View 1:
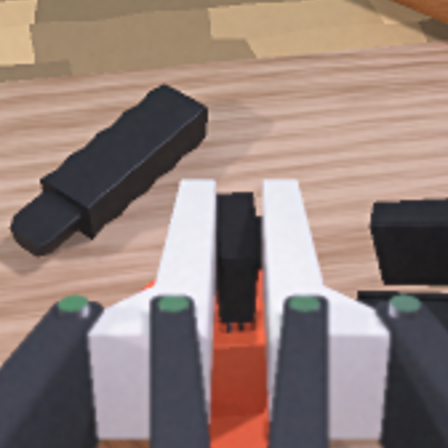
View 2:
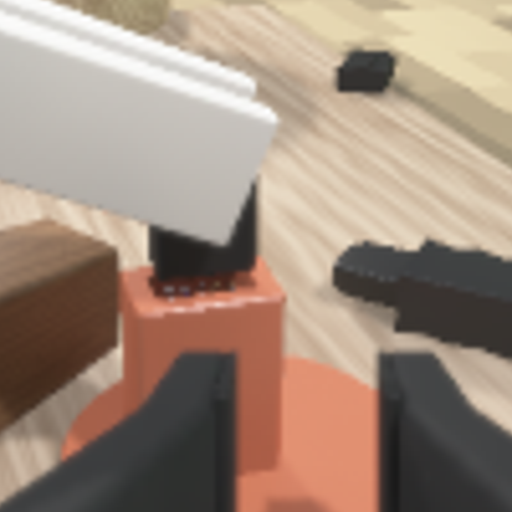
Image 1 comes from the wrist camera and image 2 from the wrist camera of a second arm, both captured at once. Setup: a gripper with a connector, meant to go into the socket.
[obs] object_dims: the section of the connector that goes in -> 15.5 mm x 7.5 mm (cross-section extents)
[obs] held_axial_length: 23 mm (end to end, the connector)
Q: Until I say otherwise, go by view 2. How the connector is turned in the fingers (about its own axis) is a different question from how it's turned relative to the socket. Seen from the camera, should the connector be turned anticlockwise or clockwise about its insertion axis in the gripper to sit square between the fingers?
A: Clockwise
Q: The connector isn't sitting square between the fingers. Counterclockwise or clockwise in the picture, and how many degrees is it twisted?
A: Counterclockwise, 6°
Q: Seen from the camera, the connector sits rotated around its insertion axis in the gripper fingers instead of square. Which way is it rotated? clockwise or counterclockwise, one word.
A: counterclockwise
